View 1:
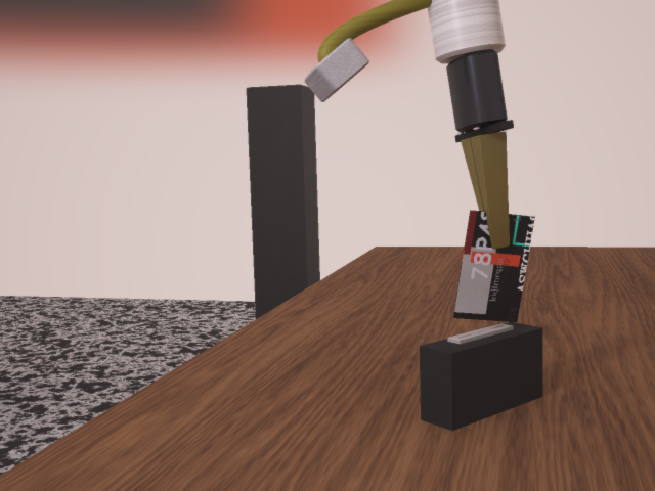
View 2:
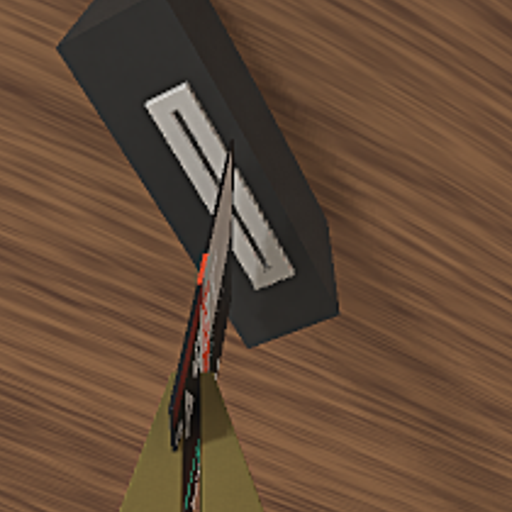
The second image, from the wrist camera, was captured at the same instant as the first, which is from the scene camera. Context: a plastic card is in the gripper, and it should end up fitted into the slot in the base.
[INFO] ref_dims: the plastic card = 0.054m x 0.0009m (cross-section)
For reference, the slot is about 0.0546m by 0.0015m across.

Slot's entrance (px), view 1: (481, 331)
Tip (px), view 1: (485, 320)
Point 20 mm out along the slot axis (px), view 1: (481, 306)
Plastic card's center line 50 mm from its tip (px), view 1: (495, 258)
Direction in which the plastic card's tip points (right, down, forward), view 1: [-0.12, 0.98, 0.17]
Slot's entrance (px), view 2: (223, 194)
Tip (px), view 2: (231, 223)
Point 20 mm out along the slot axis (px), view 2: (220, 231)
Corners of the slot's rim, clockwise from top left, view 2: (174, 116), (179, 114), (268, 266), (263, 268)
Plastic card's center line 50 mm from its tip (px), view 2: (204, 360)
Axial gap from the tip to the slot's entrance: 8.2 mm
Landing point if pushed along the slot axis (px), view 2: (232, 209)
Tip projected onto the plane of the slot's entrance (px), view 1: (485, 330)

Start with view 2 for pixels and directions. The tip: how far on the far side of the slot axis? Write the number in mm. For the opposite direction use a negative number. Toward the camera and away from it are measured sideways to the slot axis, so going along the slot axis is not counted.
4.3

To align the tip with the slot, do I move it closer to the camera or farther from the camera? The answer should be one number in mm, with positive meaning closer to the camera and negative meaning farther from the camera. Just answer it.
4.3

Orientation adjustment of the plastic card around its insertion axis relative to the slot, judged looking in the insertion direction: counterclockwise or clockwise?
counterclockwise

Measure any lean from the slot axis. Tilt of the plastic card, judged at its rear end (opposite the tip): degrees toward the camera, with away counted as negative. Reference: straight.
-8.1°

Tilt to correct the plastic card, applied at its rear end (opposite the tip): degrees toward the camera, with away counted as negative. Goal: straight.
8.1°

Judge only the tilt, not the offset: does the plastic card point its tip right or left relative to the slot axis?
Right

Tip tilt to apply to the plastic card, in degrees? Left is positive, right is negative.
+4.3°

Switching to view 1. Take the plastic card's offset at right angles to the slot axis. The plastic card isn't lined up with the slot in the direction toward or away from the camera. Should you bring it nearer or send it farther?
Nearer

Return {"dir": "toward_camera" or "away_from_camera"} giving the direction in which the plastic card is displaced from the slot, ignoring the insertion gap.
{"dir": "away_from_camera"}

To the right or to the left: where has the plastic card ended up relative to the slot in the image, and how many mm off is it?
To the right, 3.2 mm

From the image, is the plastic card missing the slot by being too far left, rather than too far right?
No

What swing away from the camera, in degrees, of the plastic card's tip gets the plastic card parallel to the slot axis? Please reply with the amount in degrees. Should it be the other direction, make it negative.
-1.4
